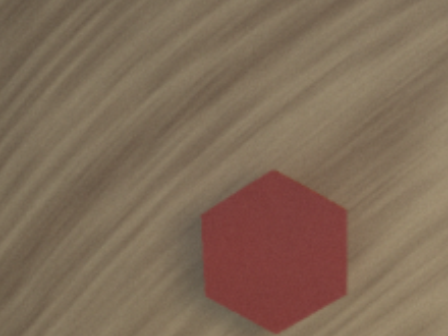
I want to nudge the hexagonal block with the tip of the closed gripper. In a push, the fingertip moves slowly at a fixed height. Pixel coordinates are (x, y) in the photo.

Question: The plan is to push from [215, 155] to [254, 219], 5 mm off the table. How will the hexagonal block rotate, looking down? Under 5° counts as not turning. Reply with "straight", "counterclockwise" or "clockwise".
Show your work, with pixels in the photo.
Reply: In the photo, it goes mostly down.
The center of mass is at [275, 252].
The push's line passes through the center of mass.
Pushing down, through the center of mass, slides it with almost no turn.
Answer: straight
